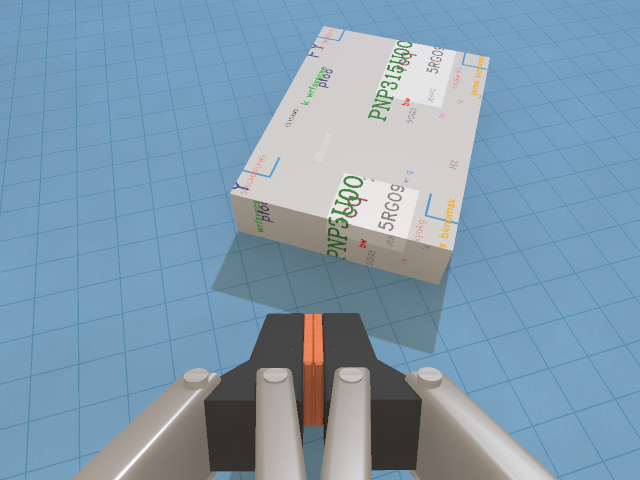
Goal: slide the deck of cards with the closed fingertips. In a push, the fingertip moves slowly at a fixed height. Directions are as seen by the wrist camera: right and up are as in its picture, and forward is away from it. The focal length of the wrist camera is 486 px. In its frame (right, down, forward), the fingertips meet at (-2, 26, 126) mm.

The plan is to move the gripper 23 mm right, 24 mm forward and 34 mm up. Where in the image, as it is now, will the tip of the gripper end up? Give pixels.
(387, 216)

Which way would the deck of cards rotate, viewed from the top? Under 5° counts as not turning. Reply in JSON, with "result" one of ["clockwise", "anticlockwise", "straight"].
{"result": "anticlockwise"}
